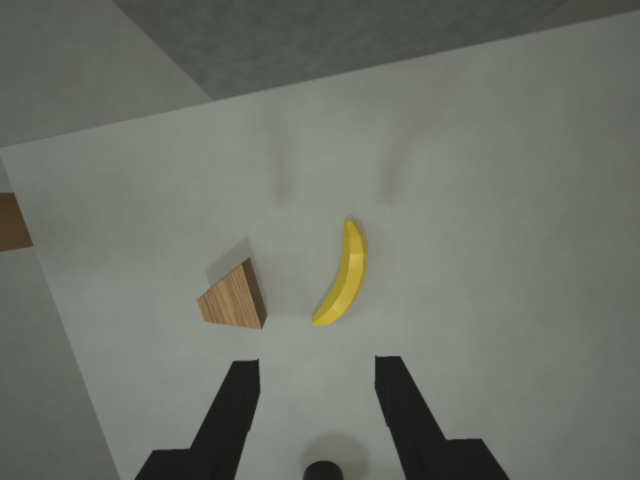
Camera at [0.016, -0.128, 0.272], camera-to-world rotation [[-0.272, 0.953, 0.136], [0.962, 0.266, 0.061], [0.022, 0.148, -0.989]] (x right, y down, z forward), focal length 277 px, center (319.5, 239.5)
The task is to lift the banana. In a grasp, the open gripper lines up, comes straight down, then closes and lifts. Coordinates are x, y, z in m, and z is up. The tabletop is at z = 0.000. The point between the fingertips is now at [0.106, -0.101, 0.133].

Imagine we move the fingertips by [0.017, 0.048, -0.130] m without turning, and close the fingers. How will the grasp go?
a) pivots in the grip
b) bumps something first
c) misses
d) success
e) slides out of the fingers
b
